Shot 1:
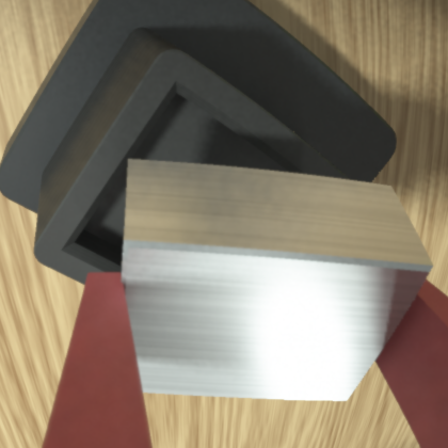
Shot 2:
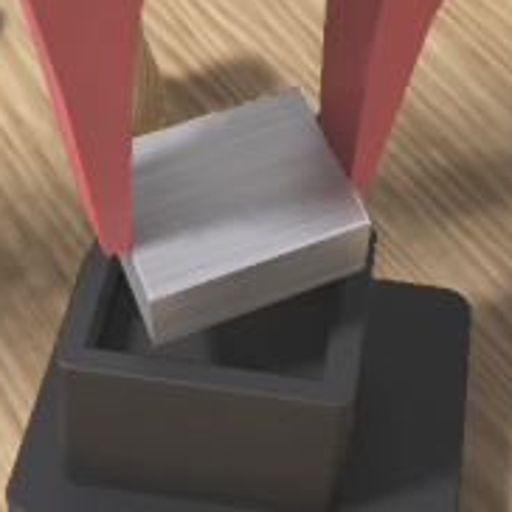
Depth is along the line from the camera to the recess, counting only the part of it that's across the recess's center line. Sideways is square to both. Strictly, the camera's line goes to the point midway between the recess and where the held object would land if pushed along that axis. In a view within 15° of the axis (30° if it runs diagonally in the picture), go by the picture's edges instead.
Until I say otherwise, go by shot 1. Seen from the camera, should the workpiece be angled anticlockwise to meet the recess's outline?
No
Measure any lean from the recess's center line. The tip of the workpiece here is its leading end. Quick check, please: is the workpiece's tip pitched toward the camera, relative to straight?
Yes
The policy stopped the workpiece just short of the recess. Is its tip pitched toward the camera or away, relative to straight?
Its tip is pitched toward the camera.
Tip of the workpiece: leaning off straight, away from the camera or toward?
Toward
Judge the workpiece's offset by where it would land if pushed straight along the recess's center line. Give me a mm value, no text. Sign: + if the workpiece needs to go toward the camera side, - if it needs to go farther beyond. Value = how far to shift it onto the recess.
-2
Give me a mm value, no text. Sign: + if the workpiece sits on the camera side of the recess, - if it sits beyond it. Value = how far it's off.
2
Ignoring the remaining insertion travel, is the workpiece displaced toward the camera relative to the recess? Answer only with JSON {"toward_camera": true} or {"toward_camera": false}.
{"toward_camera": true}
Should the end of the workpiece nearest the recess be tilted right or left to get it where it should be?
left
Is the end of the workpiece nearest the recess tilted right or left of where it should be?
right
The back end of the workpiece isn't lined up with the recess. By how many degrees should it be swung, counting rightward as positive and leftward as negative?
+13°
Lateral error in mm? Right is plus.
3 mm
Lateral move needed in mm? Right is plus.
-3 mm
